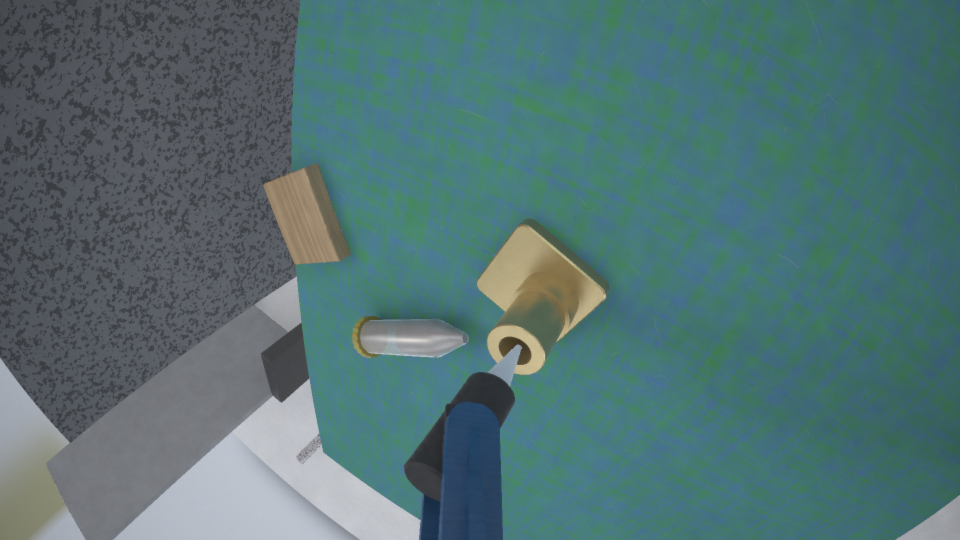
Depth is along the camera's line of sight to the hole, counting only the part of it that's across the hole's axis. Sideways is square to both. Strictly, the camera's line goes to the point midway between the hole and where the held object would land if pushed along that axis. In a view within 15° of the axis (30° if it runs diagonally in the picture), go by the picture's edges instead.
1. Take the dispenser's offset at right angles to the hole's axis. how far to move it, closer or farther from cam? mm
farther, 8.3 mm

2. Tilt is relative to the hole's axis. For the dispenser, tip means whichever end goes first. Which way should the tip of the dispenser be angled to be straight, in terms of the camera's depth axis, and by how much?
Toward the camera, 2°

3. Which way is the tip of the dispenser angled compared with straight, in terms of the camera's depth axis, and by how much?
Away from the camera, 2°

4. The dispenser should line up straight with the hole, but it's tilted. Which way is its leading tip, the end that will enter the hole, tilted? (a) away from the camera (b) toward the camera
a
